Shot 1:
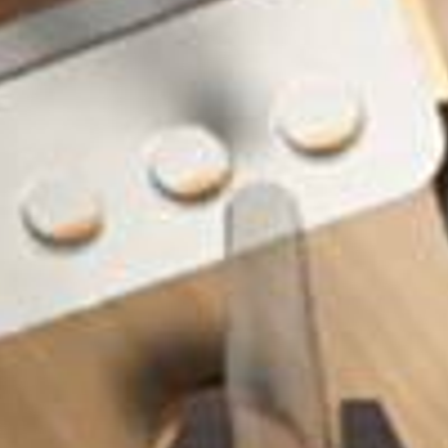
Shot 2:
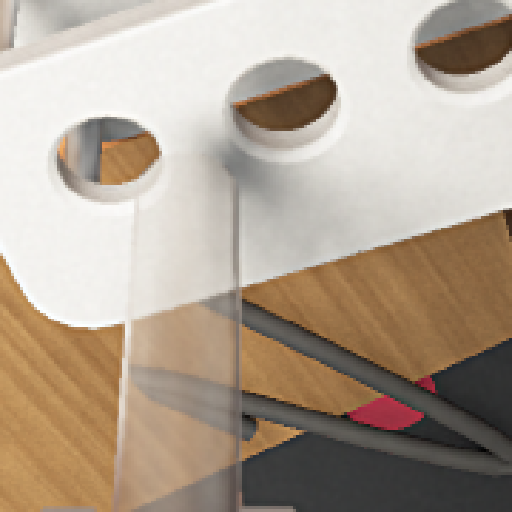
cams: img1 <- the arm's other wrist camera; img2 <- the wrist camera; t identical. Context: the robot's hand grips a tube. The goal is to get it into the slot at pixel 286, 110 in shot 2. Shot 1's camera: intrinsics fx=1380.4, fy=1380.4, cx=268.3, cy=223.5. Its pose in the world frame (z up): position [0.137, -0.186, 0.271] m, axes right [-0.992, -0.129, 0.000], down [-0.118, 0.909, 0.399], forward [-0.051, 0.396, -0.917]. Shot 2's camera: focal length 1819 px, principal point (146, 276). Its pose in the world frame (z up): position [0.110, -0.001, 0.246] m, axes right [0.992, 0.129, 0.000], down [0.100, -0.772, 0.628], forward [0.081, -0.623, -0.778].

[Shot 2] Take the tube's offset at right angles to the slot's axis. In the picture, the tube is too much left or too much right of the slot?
Too much left
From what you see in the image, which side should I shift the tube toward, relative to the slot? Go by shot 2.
The right
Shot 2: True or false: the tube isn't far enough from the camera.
True
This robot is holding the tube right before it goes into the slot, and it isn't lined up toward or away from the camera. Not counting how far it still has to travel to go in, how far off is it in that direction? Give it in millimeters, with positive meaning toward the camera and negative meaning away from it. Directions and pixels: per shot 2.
+1.6 mm
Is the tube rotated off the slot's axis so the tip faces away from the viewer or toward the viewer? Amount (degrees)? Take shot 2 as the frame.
1.7° away
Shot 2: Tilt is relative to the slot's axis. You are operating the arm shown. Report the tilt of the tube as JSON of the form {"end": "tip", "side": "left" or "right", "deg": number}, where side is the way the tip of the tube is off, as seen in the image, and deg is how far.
{"end": "tip", "side": "right", "deg": 2.0}
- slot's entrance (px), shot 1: (187, 169)
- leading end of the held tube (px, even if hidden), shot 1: (262, 214)
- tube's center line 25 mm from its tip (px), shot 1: (268, 298)
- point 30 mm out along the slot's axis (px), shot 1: (175, 252)
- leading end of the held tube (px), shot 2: (187, 190)
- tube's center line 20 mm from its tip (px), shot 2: (183, 309)
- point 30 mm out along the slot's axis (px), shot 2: (304, 280)
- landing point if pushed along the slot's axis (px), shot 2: (184, 105)
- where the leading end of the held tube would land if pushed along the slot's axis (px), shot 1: (262, 172)
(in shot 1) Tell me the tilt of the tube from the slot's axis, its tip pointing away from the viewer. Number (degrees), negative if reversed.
-1.3
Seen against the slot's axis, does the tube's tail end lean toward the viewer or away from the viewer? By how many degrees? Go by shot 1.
1.3° away
